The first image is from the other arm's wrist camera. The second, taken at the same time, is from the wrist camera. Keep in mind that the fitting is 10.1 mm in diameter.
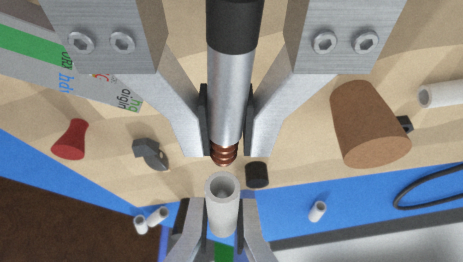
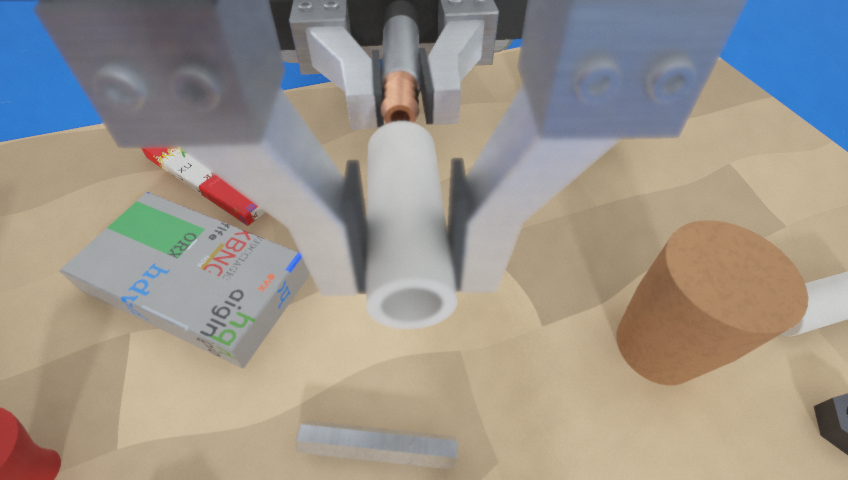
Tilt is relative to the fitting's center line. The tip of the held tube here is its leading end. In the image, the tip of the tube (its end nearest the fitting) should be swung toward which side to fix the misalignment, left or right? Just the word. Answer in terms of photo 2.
right

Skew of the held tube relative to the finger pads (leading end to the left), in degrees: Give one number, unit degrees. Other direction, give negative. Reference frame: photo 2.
+3

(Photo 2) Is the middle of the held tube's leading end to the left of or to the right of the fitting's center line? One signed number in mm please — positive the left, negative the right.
-0.4

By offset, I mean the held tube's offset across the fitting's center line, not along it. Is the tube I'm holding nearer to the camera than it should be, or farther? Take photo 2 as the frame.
It's nearer than it should be.

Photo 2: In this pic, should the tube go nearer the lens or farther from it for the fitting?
Farther
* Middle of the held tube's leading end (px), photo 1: (222, 186)
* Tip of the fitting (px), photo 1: (223, 158)
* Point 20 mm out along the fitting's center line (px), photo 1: (221, 183)
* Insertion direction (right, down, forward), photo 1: [0.07, -0.65, -0.76]
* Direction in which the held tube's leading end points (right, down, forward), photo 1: [0.02, -0.64, -0.76]
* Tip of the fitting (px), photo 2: (400, 118)
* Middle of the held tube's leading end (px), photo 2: (401, 149)
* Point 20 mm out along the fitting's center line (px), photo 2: (399, 169)
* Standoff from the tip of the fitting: 16.6 mm
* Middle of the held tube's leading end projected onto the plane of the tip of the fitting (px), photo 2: (401, 107)
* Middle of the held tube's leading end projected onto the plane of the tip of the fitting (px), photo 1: (224, 165)
